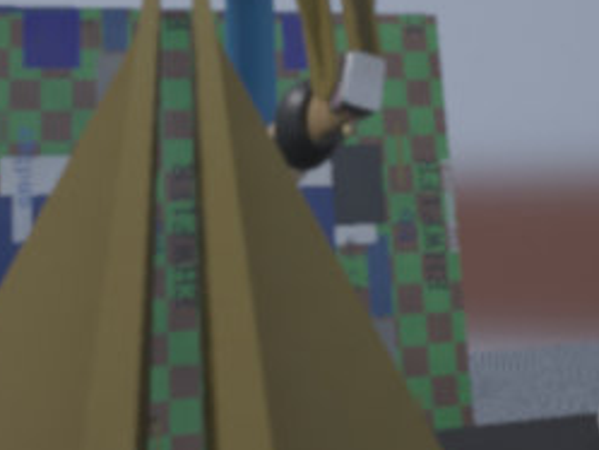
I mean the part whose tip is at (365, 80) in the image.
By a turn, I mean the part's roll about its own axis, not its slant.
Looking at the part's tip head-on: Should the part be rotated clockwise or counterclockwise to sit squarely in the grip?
counterclockwise
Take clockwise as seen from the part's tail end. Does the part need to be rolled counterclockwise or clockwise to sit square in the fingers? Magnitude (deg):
clockwise, 16°
